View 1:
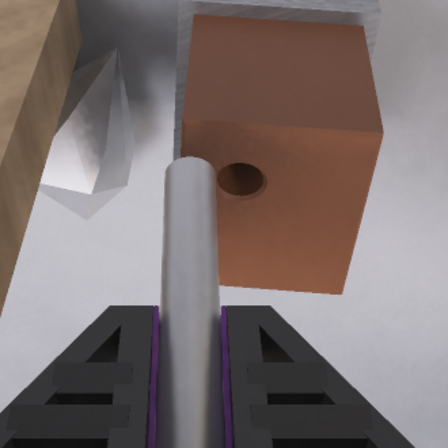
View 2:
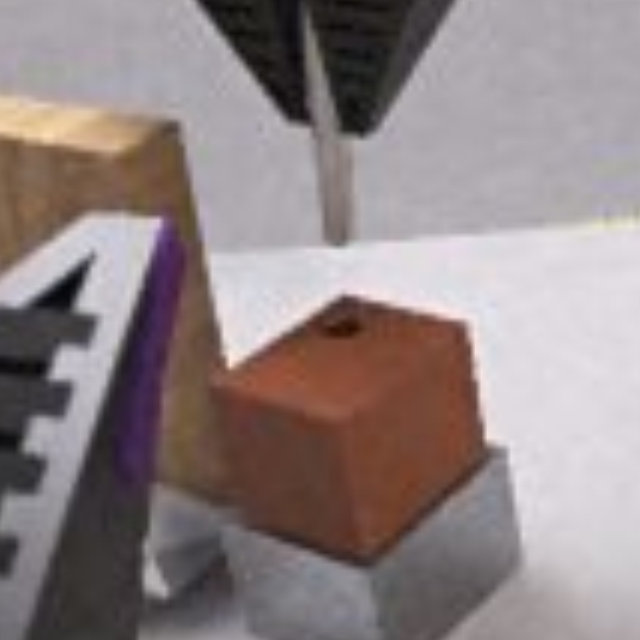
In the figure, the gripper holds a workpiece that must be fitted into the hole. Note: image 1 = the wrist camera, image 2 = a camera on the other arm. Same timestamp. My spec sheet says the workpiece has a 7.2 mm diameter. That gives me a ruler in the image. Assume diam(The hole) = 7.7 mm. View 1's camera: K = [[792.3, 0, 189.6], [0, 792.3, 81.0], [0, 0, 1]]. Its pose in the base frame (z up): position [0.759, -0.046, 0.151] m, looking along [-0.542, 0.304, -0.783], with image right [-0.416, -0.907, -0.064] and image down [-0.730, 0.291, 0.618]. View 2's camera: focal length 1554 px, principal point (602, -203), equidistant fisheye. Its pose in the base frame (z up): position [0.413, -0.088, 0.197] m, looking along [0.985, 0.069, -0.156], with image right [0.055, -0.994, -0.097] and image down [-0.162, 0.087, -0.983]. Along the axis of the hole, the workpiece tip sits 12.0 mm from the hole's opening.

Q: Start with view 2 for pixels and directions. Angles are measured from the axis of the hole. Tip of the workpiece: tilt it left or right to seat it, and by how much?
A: Right by 3°
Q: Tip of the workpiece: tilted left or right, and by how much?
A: Left by 3°
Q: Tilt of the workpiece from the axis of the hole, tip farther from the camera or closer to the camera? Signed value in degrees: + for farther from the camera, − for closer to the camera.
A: 2
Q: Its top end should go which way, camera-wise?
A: Away from the camera.
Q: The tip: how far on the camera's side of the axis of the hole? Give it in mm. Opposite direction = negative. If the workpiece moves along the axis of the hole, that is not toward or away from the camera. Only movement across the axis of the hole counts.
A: -14.8
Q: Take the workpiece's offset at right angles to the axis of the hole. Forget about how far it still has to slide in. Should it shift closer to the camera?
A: Yes
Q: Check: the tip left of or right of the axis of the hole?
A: Right
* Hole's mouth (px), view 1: (240, 182)
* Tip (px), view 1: (190, 175)
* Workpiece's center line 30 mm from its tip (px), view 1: (190, 365)
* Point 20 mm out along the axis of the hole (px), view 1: (238, 281)
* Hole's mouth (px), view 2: (342, 327)
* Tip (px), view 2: (342, 238)
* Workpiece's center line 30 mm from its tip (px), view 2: (326, 98)
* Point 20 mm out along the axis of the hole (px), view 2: (325, 234)
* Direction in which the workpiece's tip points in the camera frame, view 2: [0.04, 0.98, 0.19]
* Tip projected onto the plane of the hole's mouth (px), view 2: (351, 292)
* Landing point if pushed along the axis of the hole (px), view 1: (195, 119)
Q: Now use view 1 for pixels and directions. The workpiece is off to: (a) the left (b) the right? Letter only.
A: a
